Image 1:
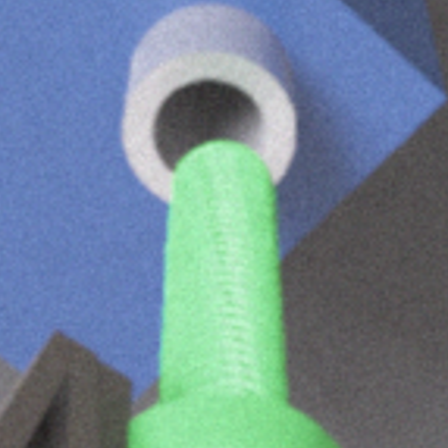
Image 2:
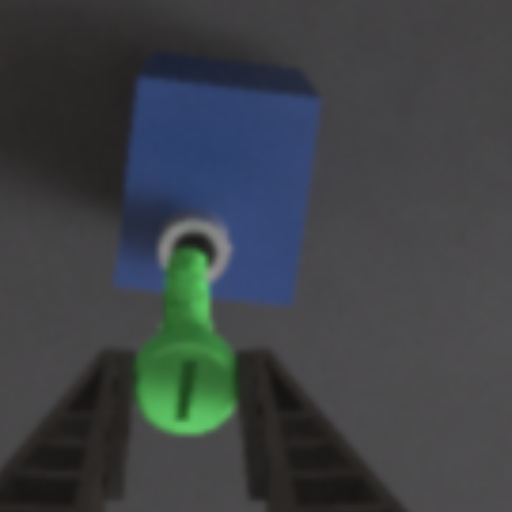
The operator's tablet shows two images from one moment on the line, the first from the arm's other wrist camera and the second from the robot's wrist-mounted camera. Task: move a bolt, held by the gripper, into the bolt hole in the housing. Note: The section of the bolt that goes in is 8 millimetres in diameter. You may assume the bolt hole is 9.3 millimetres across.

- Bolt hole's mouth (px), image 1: (209, 133)
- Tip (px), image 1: (223, 189)
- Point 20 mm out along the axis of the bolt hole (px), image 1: (204, 245)
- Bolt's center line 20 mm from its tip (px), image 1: (223, 298)
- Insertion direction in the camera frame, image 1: [0.01, -0.55, 0.84]
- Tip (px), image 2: (185, 266)
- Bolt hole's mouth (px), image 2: (194, 253)
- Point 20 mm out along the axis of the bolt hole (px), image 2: (191, 282)
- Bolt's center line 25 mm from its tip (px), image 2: (185, 315)
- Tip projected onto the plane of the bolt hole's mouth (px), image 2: (187, 254)
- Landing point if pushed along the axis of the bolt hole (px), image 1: (224, 140)

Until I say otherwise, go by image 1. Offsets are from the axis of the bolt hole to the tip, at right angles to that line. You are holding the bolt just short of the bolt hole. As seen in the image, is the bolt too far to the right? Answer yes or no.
Yes

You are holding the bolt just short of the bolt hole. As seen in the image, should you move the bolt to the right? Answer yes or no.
No

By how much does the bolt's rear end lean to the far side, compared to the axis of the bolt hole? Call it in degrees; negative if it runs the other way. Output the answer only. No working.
-3

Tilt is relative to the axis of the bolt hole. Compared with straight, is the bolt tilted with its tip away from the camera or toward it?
It's tilted with its tip away from the camera.

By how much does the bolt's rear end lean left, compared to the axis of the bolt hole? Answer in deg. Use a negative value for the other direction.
0

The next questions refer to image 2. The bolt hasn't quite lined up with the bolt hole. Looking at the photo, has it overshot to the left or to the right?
It has overshot to the left.

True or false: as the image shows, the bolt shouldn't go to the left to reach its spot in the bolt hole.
True
